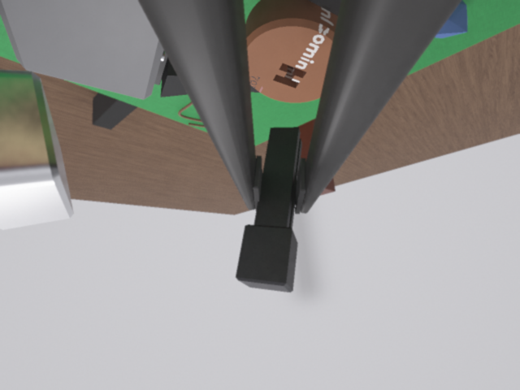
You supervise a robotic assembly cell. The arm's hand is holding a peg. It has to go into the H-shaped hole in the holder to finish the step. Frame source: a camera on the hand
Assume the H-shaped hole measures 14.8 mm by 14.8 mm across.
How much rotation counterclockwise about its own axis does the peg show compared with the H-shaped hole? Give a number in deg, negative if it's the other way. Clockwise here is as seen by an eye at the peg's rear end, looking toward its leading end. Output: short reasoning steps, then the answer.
Across its leading end, its midline runs from (273, 136) to (300, 135)
Matched to the H-shaped hole, that would run from (273, 131) to (299, 140)
So it's rolled about 33° counterclockwise
Answer: 33
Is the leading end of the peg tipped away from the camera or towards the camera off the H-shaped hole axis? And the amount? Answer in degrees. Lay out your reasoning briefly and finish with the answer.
Leading end at (286, 136)
50 mm back along its center line: (273, 228)
If it were straight, that would be at (276, 231)
The difference has a component of 2.2 px towards the camera
At about 0.48 px/mm, that's 2.2 / 0.48 = 4.6 mm
Its rear end leans asin(4.6 / 50) = 5° that way, so its leading end points away from the camera
Answer: 5° away
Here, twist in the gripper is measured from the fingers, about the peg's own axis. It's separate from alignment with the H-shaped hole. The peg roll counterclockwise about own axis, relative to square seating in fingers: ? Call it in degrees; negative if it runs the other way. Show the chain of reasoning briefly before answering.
Across its leading end, its midline runs from (273, 136) to (300, 135)
Square in the fingers, that would run from (272, 134) to (300, 137)
So it's rolled about 12° counterclockwise
Answer: 12
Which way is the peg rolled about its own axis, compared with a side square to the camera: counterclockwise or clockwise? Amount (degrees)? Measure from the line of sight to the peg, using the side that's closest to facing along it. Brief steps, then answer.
Across its leading end, its midline runs from (273, 136) to (300, 135)
Square to the camera, that would run from (272, 134) to (300, 137)
So it's rolled about 13° counterclockwise
Answer: 13° counterclockwise
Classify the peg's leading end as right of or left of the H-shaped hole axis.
Right
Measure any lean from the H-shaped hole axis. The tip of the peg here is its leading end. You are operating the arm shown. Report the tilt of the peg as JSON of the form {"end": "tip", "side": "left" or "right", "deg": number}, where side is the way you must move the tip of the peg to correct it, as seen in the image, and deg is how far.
{"end": "tip", "side": "left", "deg": 2}
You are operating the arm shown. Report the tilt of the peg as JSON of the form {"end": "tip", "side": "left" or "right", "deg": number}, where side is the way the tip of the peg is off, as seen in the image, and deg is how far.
{"end": "tip", "side": "right", "deg": 2}
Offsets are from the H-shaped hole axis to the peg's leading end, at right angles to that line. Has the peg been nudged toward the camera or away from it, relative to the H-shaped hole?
Toward it
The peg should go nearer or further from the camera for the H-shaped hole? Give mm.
Further, 4.6 mm.
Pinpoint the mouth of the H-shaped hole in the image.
(289, 76)
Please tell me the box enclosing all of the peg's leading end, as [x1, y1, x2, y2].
[270, 126, 302, 144]
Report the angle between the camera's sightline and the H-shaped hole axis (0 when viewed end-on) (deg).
48
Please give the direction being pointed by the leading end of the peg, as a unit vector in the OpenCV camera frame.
[0.15, -0.91, 0.40]
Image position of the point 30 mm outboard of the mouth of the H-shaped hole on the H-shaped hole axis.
(284, 121)
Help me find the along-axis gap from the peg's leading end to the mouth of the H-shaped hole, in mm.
41.8
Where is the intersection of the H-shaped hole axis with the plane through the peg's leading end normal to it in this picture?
(282, 140)
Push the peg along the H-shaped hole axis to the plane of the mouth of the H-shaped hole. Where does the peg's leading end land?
(293, 70)
